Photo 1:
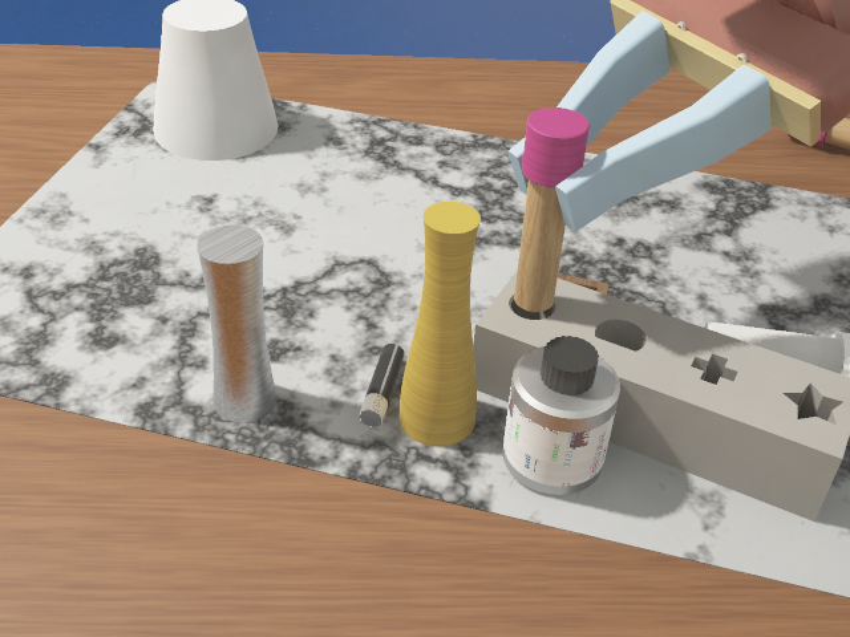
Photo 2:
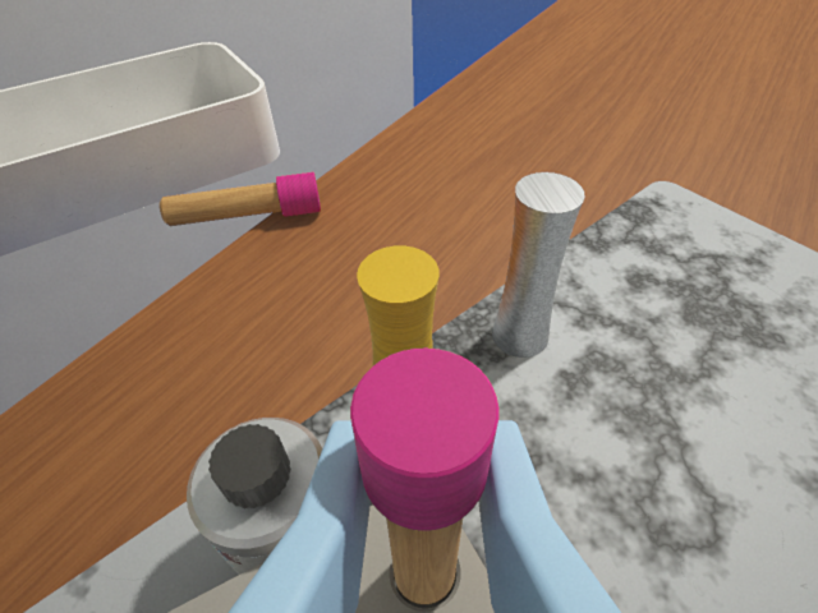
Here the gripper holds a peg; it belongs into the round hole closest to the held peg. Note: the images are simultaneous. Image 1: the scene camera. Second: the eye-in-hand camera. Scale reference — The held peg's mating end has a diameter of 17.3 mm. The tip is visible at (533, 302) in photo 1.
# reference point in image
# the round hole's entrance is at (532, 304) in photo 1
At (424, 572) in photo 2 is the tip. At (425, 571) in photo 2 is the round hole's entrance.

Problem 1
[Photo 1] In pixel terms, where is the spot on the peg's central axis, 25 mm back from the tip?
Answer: (539, 256)
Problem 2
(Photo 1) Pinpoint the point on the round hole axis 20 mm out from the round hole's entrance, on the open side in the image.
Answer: (537, 268)
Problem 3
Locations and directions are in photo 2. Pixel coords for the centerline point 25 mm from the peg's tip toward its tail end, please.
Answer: (424, 542)
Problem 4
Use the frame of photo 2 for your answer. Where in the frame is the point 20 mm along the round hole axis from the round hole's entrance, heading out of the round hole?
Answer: (424, 548)
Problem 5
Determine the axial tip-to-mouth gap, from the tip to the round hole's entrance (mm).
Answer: 1.0
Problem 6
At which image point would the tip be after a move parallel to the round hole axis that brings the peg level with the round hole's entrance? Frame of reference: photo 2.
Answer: (424, 573)
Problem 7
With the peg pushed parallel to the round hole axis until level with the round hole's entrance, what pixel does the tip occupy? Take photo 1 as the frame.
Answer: (533, 304)
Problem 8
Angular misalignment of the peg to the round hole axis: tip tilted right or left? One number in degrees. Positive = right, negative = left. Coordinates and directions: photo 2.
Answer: 0
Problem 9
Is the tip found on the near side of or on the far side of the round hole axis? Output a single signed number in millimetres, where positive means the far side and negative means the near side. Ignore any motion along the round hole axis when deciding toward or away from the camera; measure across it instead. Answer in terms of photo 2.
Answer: -0.4
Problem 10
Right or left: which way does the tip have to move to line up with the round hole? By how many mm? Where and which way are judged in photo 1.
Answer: 0.4 mm left
